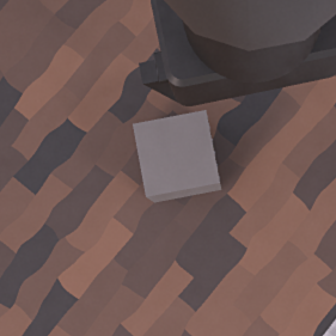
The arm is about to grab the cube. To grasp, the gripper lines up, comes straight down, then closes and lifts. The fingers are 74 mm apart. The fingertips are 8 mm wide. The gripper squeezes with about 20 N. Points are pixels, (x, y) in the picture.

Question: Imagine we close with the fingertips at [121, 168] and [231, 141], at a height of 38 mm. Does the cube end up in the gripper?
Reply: Yes
